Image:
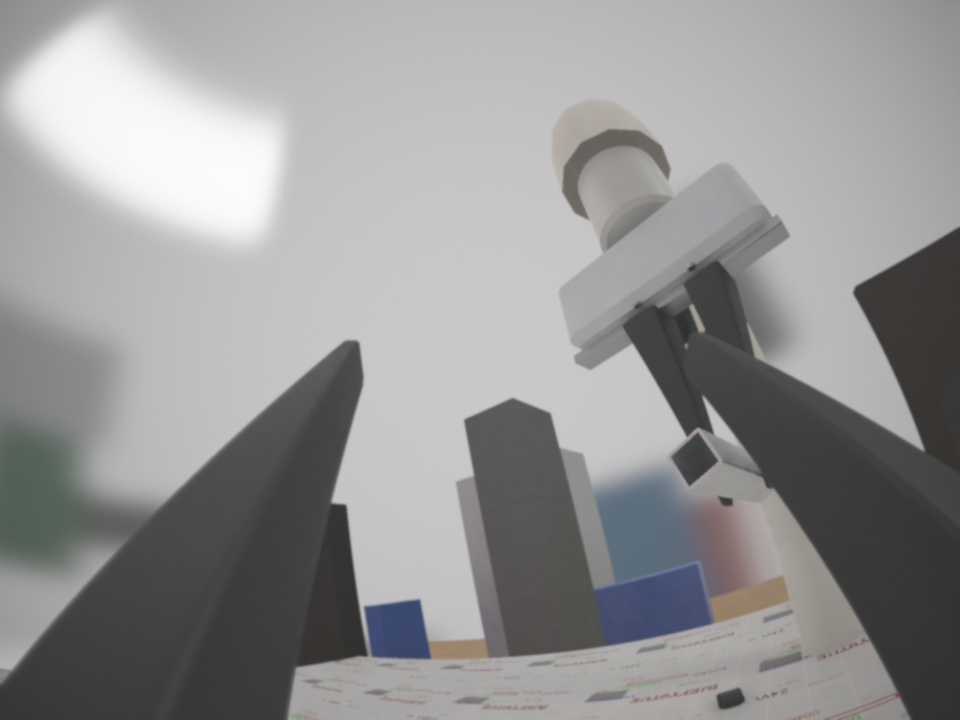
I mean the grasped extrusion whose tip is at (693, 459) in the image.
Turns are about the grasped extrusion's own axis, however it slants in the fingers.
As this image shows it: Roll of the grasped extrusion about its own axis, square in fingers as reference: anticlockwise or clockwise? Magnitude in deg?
Anticlockwise, 18 degrees
